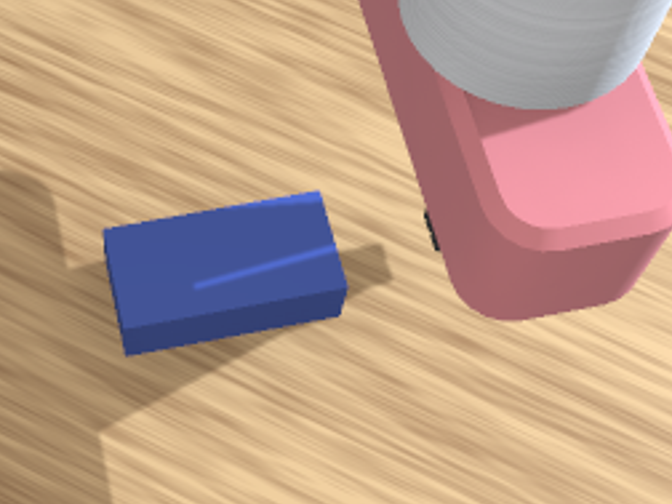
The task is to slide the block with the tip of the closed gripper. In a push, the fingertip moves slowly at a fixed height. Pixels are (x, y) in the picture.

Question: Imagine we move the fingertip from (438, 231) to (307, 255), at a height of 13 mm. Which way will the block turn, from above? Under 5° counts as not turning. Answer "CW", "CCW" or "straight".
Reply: straight
